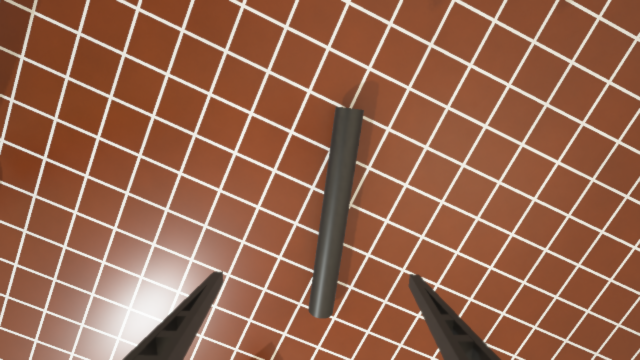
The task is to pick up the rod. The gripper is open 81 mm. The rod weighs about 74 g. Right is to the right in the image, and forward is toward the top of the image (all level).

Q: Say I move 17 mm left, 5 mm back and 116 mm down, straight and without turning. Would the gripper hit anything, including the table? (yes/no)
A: no
